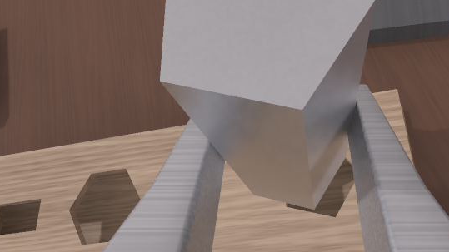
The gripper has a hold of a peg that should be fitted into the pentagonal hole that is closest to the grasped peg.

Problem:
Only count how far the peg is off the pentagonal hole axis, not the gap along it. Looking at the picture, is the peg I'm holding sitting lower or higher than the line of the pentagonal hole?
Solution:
lower
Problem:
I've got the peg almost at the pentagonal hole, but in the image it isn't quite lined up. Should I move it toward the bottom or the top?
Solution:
top
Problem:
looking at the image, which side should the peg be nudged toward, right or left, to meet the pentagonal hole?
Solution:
right
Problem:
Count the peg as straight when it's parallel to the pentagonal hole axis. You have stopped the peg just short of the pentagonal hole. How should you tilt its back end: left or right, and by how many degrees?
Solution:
Left, 9°
